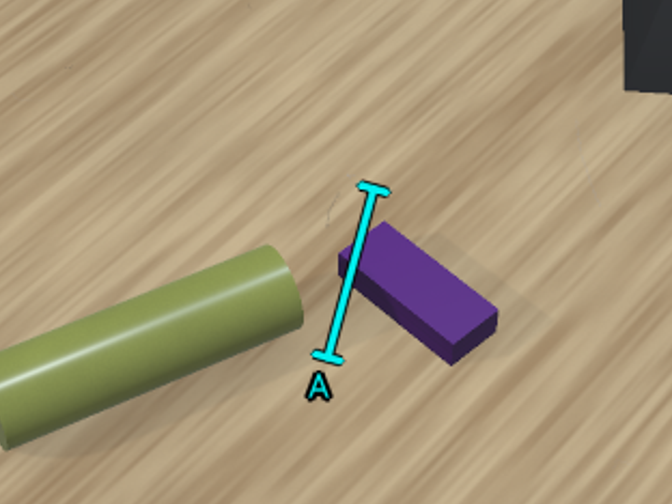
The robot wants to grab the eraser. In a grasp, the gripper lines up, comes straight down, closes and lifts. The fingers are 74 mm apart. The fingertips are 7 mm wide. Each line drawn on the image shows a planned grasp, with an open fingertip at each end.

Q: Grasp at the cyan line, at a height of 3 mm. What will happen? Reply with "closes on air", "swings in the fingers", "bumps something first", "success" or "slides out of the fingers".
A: slides out of the fingers
